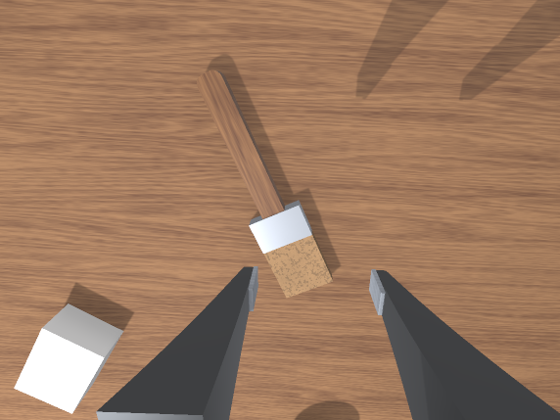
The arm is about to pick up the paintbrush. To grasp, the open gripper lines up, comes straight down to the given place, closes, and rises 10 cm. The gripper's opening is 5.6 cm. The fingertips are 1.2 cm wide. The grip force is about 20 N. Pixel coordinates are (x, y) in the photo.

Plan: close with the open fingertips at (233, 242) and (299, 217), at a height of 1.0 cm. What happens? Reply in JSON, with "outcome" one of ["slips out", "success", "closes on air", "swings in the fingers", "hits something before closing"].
{"outcome": "hits something before closing"}
